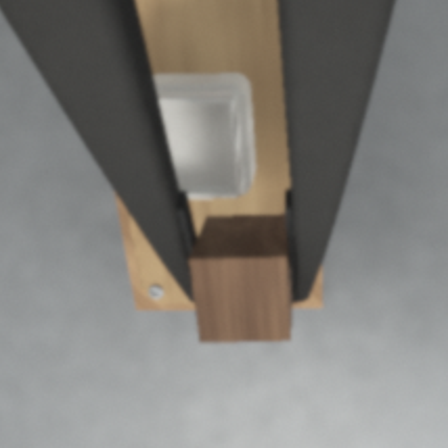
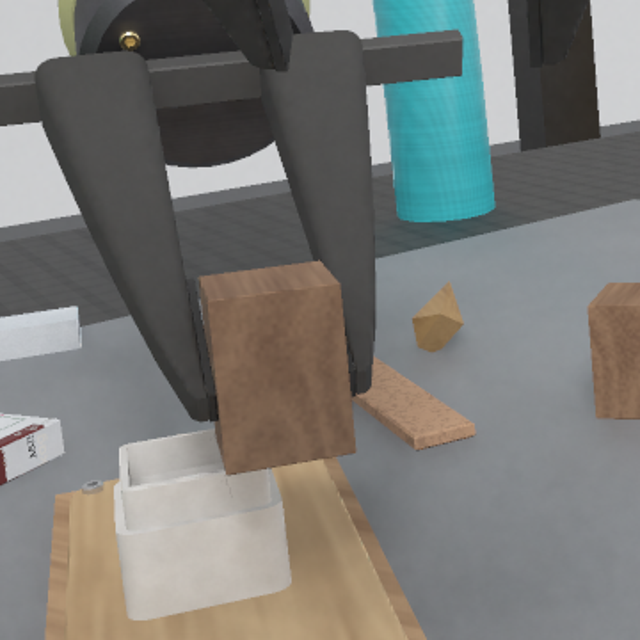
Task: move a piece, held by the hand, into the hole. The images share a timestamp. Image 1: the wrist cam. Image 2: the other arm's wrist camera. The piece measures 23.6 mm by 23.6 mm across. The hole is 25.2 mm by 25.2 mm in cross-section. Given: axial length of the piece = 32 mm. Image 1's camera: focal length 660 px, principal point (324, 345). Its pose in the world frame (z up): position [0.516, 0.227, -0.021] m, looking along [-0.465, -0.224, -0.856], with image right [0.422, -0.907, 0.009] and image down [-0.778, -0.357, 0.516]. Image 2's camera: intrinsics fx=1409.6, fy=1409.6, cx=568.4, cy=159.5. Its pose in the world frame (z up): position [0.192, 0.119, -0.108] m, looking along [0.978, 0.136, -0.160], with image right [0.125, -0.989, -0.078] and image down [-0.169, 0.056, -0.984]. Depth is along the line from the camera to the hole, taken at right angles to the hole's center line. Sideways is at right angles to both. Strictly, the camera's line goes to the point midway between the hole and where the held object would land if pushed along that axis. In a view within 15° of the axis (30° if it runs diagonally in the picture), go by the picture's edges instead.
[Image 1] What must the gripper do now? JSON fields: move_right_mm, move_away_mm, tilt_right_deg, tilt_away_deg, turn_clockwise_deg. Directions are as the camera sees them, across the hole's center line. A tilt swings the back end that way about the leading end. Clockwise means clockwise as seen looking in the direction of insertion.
{"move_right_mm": -26.9, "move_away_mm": -18.5, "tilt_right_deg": 0, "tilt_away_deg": 2, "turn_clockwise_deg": 0}
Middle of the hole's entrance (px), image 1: (187, 150)
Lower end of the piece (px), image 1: (251, 253)
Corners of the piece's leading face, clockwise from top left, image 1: (206, 215), (290, 213), (293, 289), (214, 290)
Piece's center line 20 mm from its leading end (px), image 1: (245, 281)
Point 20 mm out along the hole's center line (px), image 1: (174, 170)
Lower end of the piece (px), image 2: (284, 445)
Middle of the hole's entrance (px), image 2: (191, 454)
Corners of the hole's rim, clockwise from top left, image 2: (126, 446), (246, 424), (259, 462), (129, 486)
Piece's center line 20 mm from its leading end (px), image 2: (273, 343)
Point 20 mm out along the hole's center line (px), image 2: (179, 361)
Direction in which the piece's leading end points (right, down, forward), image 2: [0.07, 0.99, 0.13]
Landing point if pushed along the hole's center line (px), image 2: (288, 485)
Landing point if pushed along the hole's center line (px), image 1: (253, 242)
